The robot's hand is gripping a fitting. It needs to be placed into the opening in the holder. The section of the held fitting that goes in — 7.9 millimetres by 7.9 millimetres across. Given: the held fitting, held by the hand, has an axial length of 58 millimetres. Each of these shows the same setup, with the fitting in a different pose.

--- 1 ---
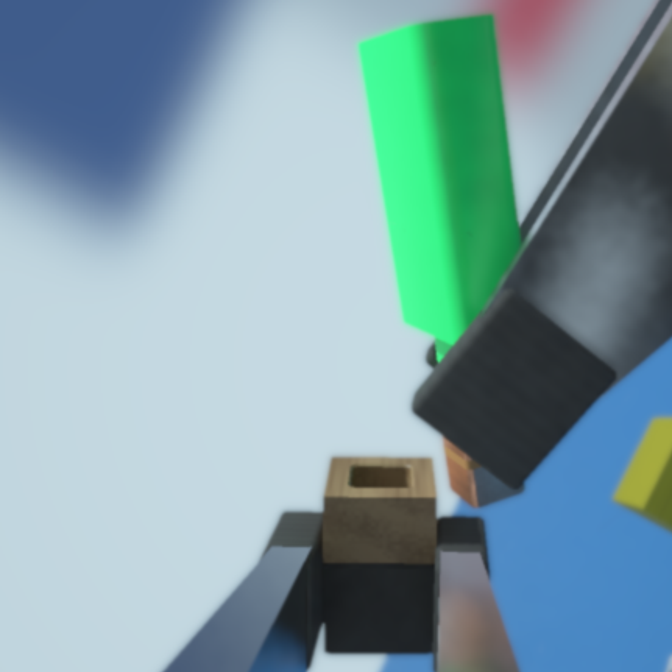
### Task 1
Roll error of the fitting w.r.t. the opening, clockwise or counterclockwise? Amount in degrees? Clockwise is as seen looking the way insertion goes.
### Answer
counterclockwise, 22°
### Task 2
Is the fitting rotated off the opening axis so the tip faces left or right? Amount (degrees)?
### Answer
right, 10°
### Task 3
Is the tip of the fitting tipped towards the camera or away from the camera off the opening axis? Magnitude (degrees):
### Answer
away, 3°
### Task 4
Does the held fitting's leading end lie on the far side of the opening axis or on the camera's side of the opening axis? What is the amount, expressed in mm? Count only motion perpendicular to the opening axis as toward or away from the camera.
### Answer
camera's side, 6 mm
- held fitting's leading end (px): (487, 490)
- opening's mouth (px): (381, 475)

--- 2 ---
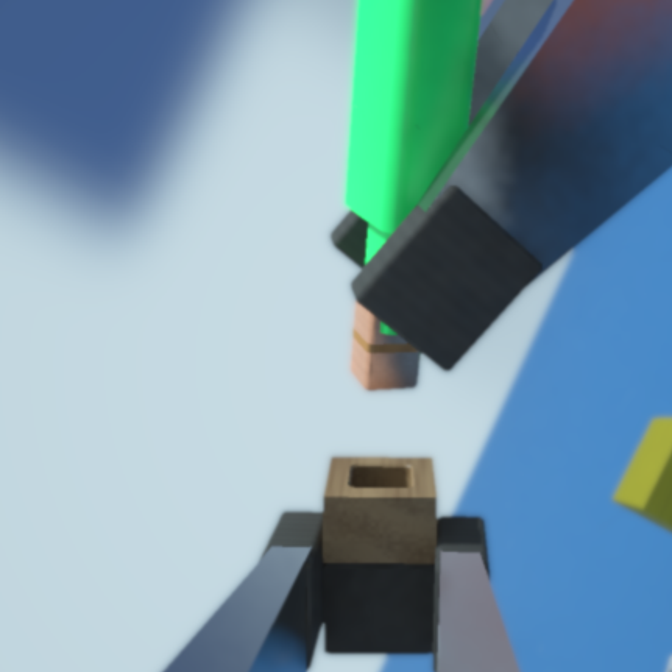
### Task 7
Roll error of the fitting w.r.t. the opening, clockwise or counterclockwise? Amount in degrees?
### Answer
counterclockwise, 20°
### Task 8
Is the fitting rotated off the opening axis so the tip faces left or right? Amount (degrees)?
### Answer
left, 4°
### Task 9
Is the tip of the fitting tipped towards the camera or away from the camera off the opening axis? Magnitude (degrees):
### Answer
away, 6°
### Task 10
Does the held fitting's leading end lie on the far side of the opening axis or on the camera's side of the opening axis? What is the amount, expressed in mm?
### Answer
far side, 4 mm
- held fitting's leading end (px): (383, 379)
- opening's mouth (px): (381, 475)

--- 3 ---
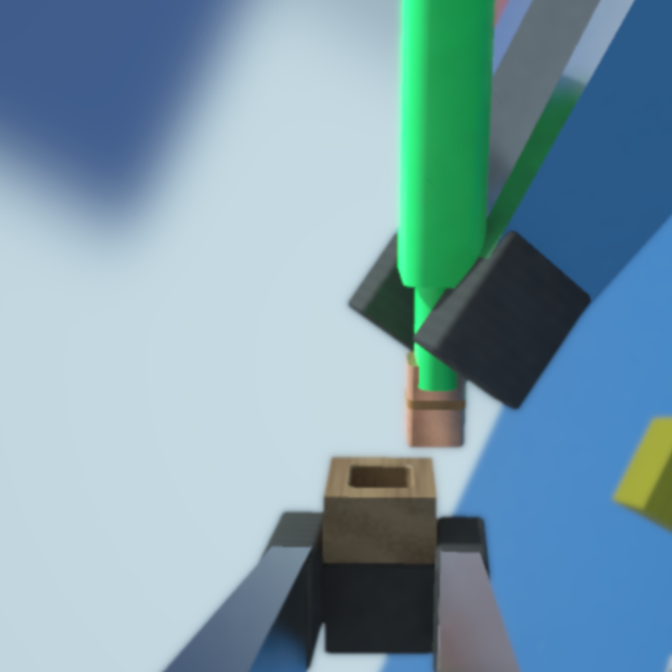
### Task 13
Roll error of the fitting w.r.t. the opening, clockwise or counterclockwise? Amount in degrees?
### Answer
counterclockwise, 2°
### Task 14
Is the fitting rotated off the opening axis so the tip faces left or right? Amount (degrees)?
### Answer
0°
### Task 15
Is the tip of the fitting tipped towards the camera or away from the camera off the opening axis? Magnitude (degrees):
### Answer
0°
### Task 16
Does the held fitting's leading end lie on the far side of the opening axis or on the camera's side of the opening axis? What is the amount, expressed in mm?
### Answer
far side, 1 mm
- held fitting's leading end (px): (433, 438)
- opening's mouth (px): (381, 475)

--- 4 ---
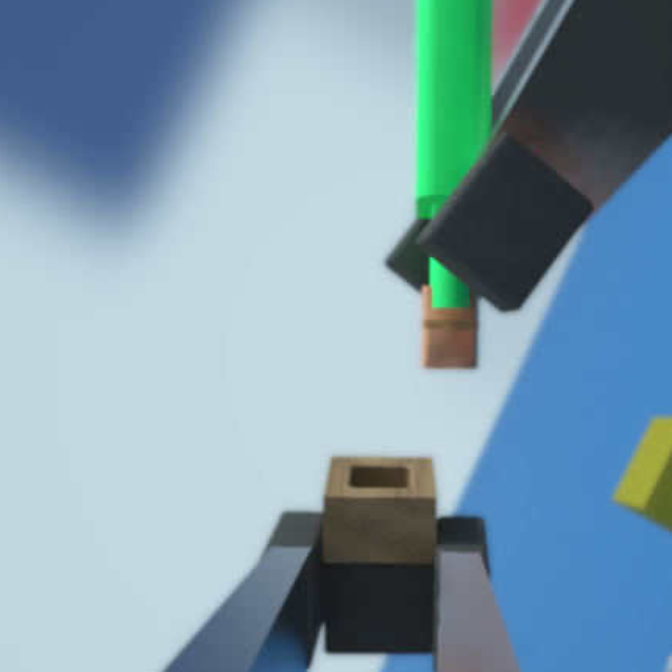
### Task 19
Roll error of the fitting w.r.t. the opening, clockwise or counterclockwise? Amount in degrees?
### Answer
clockwise, 1°
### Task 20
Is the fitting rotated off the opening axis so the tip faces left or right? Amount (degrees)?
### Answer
right, 1°
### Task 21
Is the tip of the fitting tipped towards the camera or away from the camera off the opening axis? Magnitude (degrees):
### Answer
towards, 14°
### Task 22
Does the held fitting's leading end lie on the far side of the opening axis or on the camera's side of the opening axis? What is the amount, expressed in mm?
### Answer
far side, 7 mm
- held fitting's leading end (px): (449, 368)
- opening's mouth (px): (381, 475)

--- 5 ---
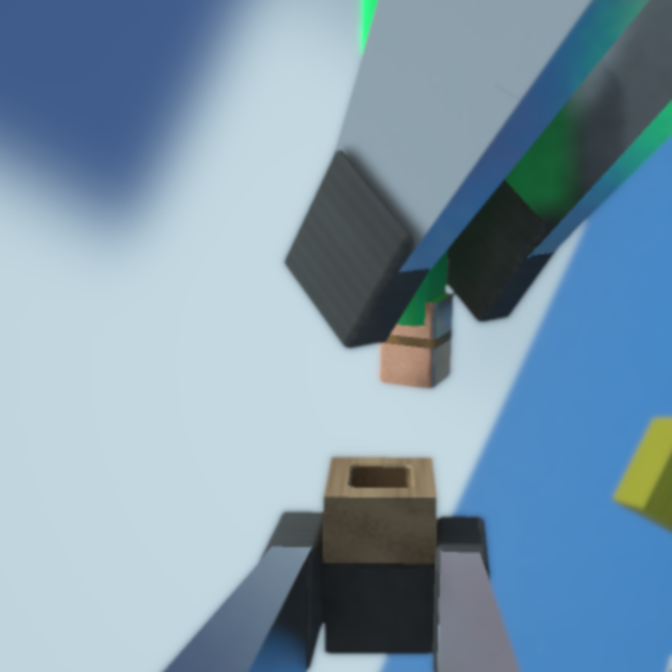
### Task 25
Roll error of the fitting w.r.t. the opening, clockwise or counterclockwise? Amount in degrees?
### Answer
clockwise, 22°
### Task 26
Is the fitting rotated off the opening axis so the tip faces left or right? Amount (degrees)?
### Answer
0°
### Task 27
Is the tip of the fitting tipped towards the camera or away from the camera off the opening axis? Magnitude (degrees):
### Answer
0°
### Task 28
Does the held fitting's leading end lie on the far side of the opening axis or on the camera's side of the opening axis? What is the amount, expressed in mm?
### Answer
0 mm
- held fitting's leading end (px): (415, 379)
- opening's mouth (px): (381, 475)

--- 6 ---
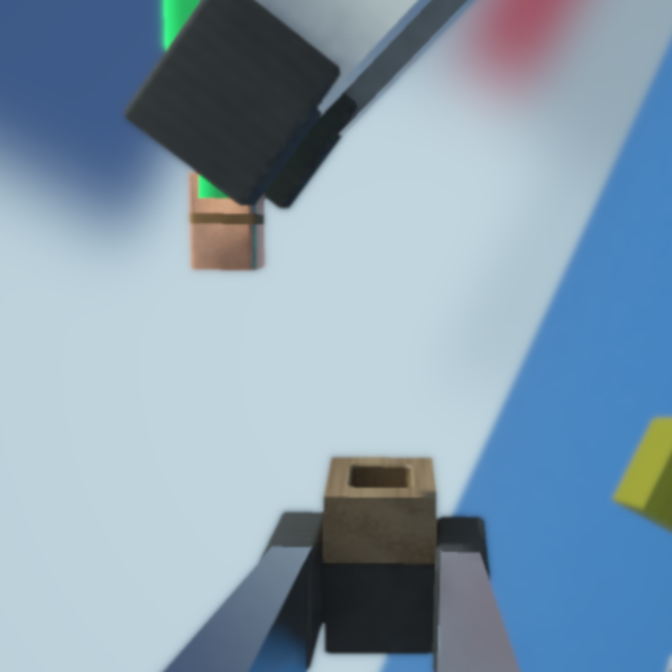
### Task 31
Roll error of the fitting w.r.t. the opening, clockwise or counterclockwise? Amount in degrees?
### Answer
clockwise, 1°
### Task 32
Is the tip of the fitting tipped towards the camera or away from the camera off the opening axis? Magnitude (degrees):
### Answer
towards, 6°
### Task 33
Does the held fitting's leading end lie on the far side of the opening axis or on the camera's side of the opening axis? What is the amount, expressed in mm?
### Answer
camera's side, 4 mm
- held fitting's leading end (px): (229, 269)
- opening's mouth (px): (381, 475)

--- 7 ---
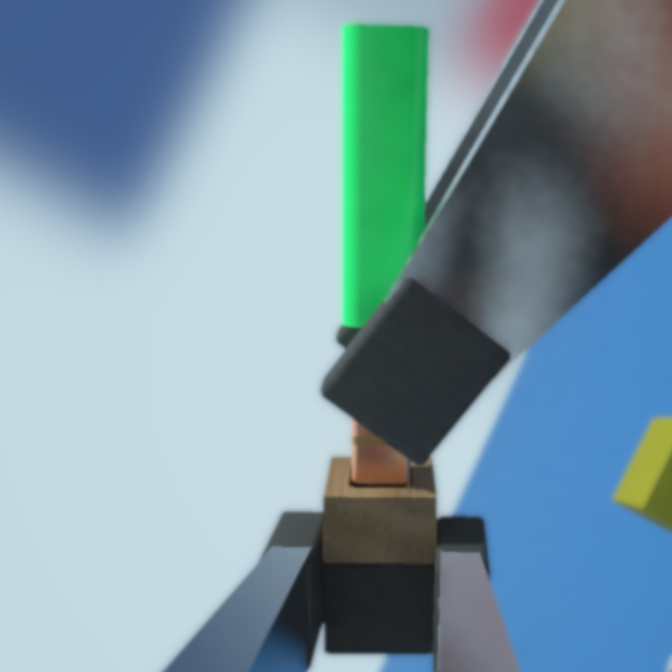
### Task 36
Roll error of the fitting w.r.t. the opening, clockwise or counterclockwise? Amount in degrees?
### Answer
0°
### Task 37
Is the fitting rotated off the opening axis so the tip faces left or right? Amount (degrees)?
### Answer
0°
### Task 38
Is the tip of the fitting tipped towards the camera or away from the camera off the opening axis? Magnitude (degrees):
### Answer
0°
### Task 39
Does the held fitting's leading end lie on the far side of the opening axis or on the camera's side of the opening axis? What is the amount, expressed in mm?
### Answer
0 mm
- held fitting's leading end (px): (381, 473)
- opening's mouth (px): (381, 475)

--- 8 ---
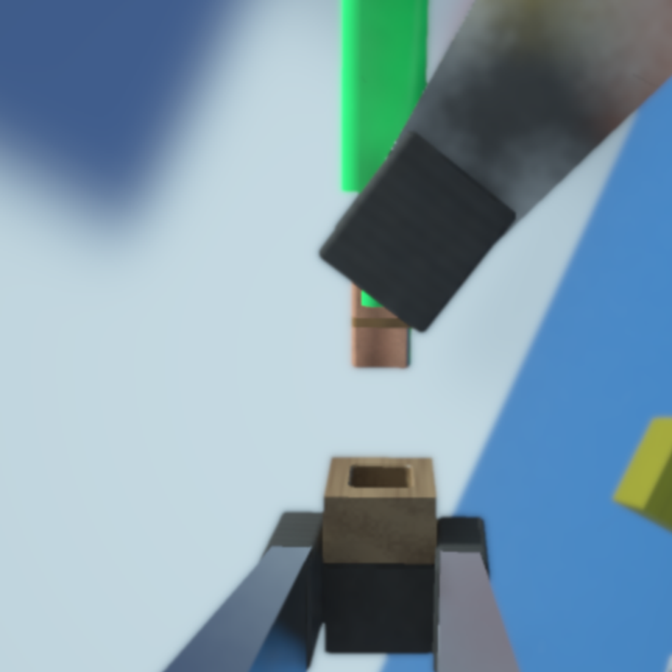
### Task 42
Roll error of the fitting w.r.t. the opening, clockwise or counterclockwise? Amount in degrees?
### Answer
0°
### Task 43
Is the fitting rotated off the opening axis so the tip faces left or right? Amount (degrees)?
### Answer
0°
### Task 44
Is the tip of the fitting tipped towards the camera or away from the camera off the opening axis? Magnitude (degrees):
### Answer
0°
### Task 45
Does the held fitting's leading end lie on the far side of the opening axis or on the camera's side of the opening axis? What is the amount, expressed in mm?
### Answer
0 mm
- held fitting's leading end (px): (381, 361)
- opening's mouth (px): (381, 475)
